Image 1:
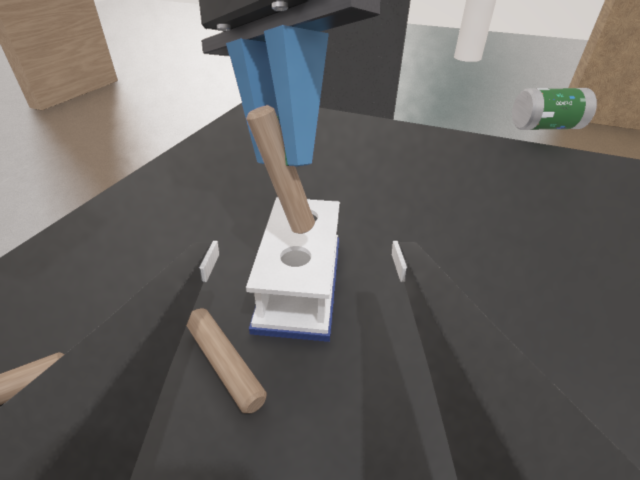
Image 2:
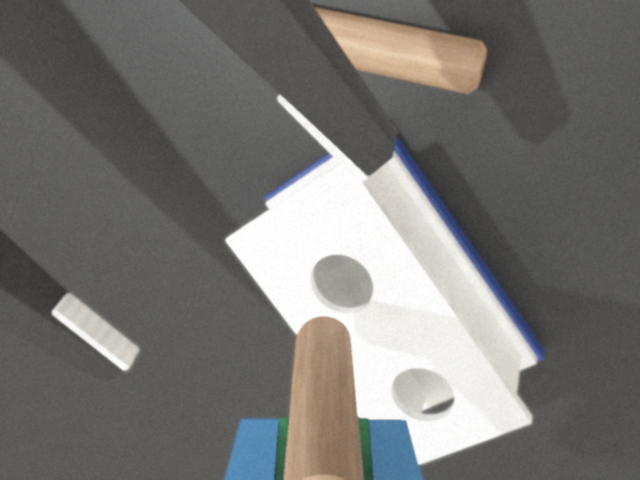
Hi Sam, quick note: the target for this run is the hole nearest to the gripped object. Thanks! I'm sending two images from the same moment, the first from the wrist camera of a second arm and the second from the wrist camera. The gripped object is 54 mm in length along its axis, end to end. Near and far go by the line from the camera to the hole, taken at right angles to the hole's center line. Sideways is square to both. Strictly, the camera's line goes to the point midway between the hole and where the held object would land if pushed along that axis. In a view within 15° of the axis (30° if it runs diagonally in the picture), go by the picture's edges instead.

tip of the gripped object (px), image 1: [304, 228]
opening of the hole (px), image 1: [295, 256]
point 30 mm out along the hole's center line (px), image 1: [294, 200]
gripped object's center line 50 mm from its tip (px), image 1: [262, 119]
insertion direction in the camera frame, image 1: [-0.02, 0.77, 0.63]
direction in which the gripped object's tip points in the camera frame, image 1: [0.30, 0.81, 0.51]
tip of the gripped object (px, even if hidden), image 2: [323, 337]
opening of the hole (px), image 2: [341, 284]
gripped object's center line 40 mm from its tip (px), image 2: [323, 455]
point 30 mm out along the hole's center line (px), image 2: [292, 360]
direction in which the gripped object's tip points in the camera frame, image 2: [0.00, -0.29, 0.96]
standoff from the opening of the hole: 12.5 mm
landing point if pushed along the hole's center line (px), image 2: [341, 308]
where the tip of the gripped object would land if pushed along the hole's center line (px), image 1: [304, 250]
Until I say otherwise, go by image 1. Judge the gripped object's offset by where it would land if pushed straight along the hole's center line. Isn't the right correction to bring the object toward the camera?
Yes
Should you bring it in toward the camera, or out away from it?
In toward the camera
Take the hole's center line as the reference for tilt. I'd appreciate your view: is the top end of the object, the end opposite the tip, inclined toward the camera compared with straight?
No
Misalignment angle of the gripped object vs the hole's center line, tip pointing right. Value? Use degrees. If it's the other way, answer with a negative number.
18
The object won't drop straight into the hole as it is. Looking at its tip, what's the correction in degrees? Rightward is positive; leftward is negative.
-18°
